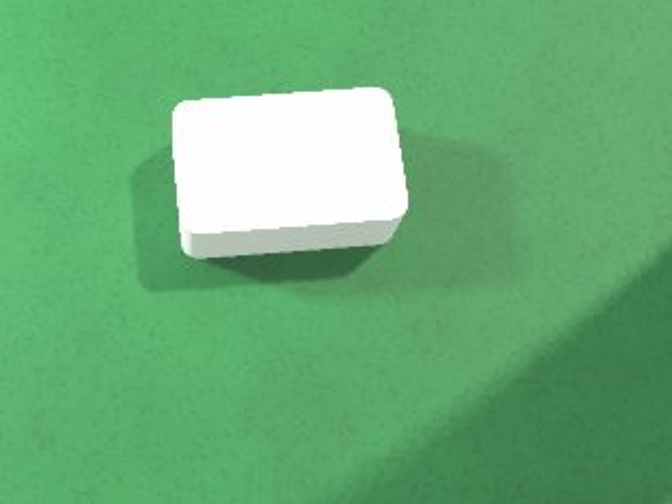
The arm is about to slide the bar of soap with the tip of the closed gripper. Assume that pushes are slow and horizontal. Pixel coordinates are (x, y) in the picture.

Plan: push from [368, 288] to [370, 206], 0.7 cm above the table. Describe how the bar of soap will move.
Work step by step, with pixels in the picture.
In the picture, it goes mostly up.
The center of mass is at [285, 174]. Projected to the push's height, it's at [283, 180].
The push's line passes right of the center of mass.
Pushing up, right of the center of mass, turns it counterclockwise.
Answer: It slides, and turns counterclockwise by about 25° (seen from above).
